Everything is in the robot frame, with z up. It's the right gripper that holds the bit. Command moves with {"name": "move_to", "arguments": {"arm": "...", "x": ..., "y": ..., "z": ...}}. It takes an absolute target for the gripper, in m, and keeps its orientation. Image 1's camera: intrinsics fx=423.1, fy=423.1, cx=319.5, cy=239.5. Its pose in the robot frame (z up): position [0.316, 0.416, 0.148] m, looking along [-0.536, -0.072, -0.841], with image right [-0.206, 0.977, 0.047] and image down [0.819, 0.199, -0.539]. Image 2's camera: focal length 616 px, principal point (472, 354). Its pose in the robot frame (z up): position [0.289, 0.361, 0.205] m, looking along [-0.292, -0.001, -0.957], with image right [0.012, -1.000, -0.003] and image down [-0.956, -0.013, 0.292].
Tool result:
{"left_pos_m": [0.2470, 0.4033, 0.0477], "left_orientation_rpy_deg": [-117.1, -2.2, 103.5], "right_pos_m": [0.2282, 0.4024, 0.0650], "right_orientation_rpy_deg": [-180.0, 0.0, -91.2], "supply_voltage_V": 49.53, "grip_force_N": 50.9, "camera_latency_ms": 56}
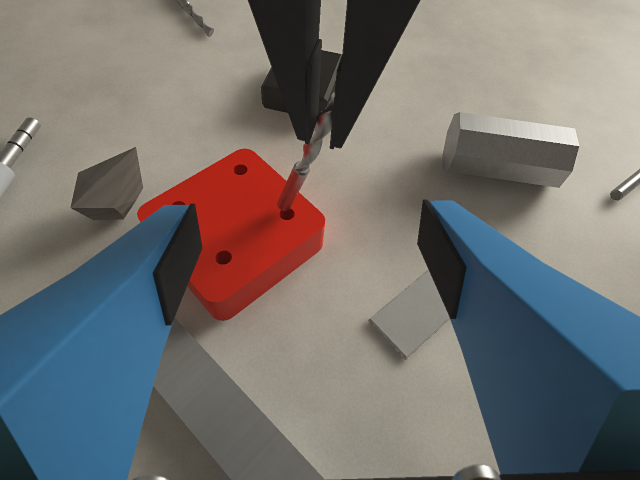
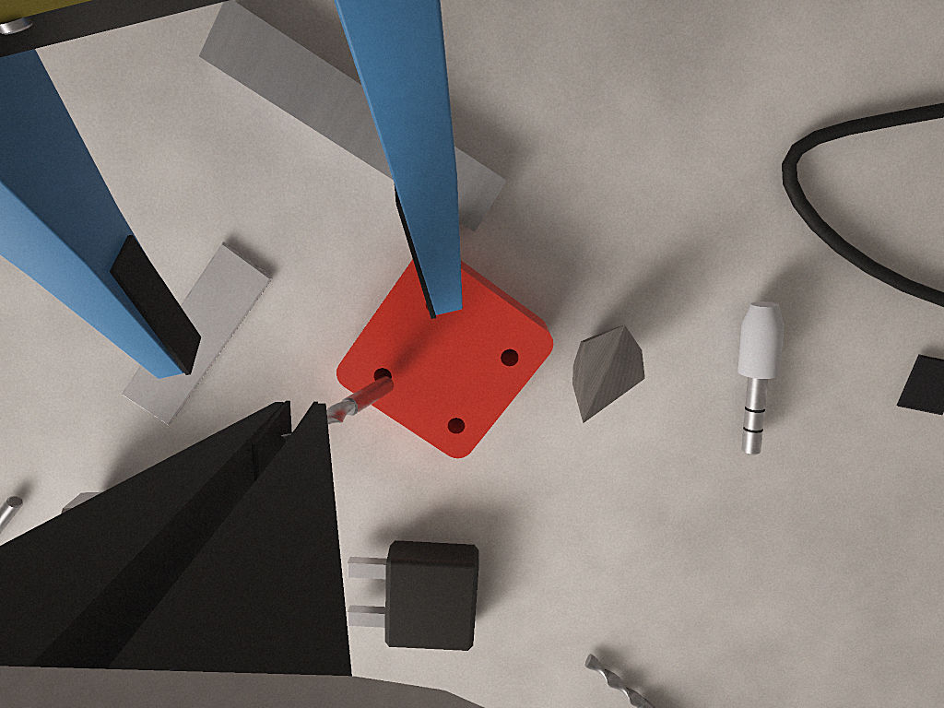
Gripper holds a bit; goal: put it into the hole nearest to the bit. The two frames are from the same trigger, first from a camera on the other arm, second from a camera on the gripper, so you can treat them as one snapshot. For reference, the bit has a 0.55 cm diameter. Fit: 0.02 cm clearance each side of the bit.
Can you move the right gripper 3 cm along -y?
{"name": "move_to", "arguments": {"arm": "right", "x": 0.2282, "y": 0.3724, "z": 0.0650}}

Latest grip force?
50.9 N
